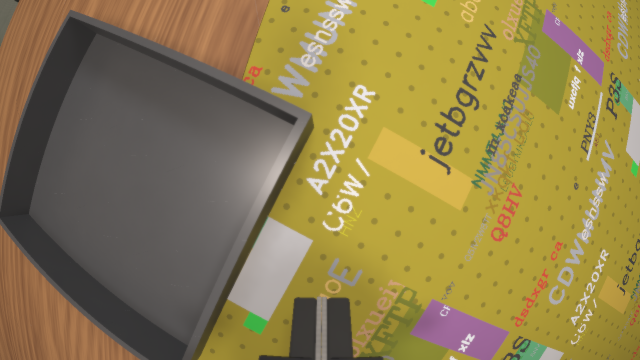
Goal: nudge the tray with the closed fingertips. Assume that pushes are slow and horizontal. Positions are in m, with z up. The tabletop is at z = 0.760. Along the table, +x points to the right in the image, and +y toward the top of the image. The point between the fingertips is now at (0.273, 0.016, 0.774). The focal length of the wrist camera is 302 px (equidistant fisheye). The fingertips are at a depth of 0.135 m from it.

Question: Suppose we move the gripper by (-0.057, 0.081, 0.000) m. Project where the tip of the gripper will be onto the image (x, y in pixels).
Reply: (202, 135)

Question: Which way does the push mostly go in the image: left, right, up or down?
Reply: up

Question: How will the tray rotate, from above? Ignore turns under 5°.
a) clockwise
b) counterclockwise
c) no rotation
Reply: b
